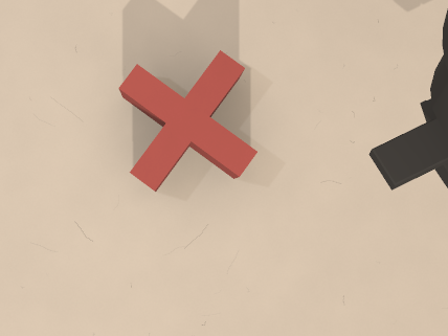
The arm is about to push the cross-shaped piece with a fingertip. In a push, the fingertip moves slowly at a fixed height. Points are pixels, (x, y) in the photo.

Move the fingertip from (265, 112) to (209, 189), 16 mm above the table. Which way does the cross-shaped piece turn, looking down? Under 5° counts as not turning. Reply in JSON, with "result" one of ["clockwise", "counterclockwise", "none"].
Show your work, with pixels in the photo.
In the photo, it goes mostly down.
The center of mass is at (187, 123).
The push's line passes right of the center of mass.
Pushing down, right of the center of mass, turns it clockwise.
Answer: {"result": "clockwise"}
